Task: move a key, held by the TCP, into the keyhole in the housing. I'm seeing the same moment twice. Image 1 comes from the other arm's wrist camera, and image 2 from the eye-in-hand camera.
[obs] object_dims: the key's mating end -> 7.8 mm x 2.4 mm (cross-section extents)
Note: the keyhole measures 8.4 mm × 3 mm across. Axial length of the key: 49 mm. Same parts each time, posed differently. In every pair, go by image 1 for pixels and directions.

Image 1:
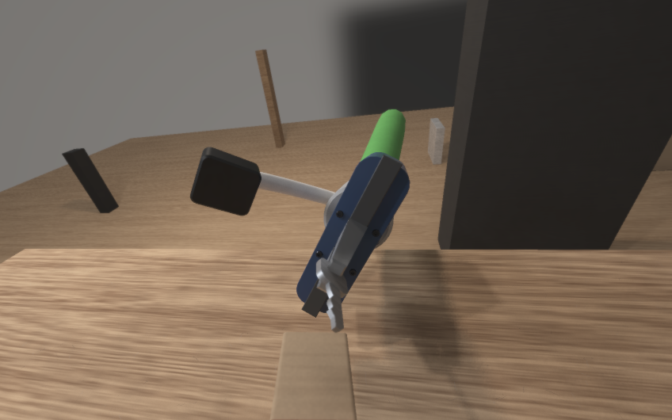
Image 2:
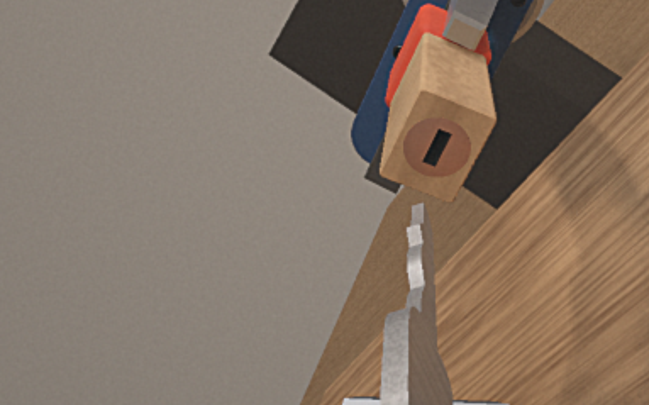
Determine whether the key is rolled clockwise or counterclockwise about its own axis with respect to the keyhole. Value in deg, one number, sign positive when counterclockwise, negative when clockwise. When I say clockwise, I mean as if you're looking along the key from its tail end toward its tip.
43

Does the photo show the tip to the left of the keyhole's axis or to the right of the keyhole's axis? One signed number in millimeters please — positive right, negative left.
8.0

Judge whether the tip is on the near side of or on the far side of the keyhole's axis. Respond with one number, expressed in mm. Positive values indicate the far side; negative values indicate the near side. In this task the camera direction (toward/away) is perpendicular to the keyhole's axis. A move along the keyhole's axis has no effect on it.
0.5

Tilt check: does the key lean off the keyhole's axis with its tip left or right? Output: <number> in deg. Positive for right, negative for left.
0

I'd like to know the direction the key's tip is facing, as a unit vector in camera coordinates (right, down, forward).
[0.00, 0.37, -0.93]

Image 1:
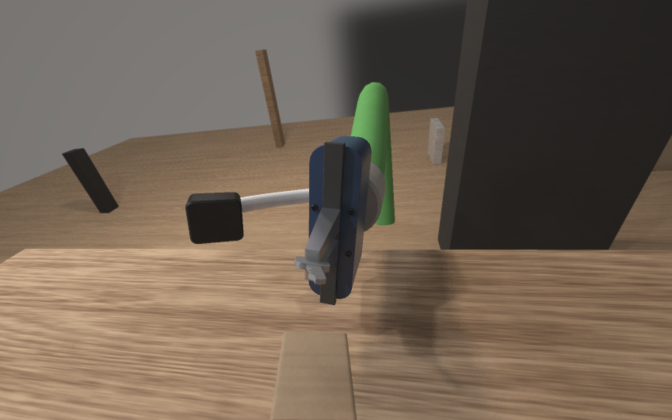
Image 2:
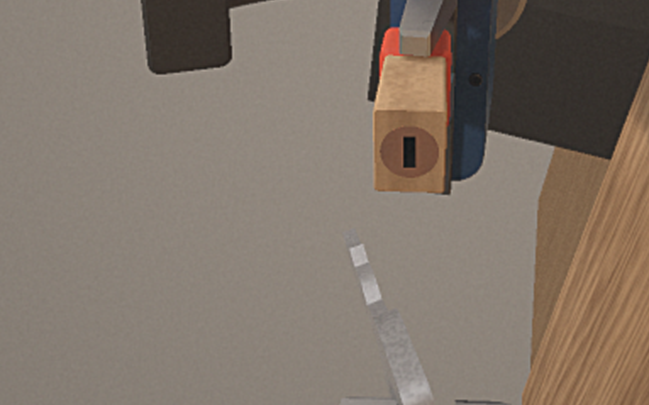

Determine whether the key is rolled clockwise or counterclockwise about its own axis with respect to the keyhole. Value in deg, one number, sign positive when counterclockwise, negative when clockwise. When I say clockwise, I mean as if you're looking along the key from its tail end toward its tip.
10

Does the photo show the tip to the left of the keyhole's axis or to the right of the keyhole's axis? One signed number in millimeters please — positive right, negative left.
0.8

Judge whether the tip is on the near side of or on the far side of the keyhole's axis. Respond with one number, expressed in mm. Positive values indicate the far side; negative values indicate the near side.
-9.9

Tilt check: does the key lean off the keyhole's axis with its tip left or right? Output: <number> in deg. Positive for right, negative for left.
5

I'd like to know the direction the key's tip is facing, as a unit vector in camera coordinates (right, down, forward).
[0.10, 0.08, -0.99]

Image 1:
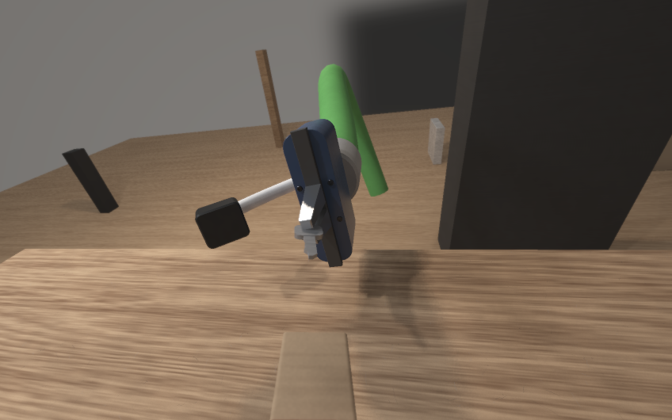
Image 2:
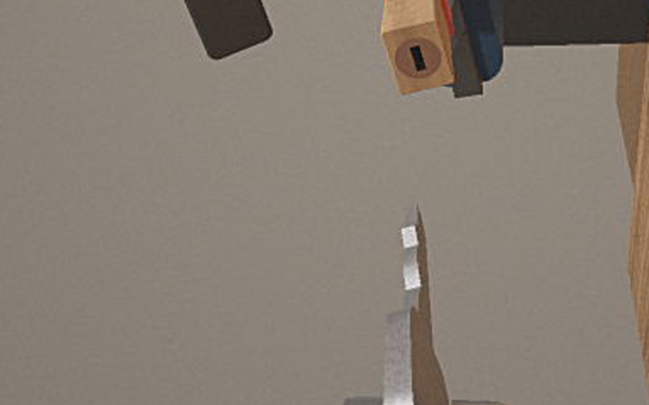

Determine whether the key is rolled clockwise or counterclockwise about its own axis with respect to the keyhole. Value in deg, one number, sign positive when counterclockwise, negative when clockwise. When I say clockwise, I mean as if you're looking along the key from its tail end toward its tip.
2

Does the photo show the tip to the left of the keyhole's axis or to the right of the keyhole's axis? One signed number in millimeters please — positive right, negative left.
-3.5

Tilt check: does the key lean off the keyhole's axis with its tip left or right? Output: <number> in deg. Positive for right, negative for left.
4

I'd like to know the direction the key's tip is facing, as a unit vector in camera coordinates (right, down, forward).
[0.08, 0.36, -0.93]

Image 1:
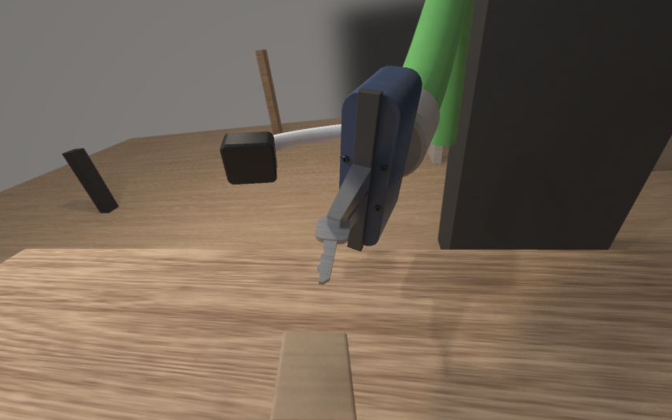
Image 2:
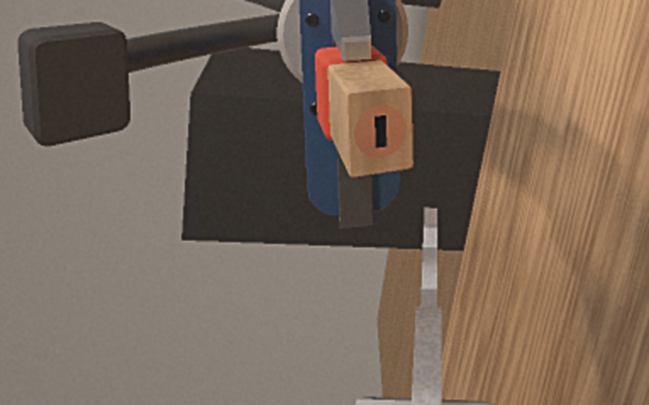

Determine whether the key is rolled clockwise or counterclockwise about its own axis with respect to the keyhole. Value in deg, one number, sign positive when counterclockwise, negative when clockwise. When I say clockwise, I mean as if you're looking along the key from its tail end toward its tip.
-1

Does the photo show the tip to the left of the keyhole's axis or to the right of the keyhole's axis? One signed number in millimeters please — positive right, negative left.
2.3

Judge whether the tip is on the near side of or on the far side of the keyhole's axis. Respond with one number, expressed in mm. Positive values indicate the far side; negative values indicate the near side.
0.0

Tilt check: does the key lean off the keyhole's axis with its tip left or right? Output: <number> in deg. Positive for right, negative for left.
-11

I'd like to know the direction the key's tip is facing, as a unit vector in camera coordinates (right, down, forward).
[-0.18, 0.68, -0.71]

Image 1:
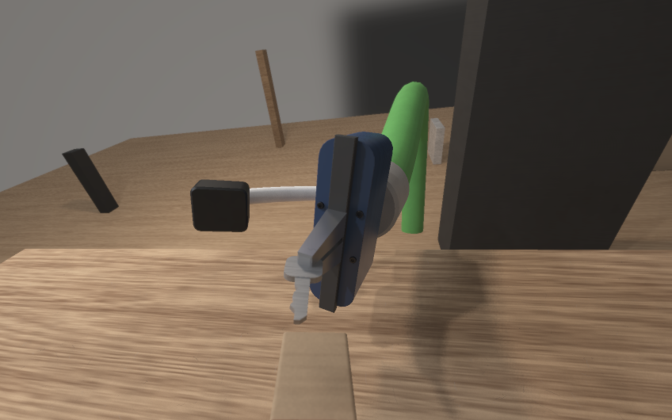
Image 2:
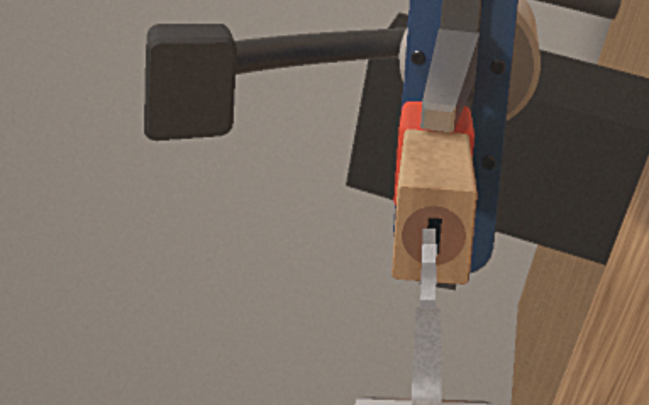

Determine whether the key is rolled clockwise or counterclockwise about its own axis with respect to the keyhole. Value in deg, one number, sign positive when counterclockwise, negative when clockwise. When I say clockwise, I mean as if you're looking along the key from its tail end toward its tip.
3

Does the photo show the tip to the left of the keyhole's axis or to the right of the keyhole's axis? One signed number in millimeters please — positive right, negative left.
-7.6

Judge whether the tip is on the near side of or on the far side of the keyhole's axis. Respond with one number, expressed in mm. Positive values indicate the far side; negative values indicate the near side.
-1.1

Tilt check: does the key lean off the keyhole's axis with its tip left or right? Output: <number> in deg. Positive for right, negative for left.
-1

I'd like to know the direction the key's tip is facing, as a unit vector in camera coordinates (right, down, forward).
[-0.02, 0.42, -0.91]
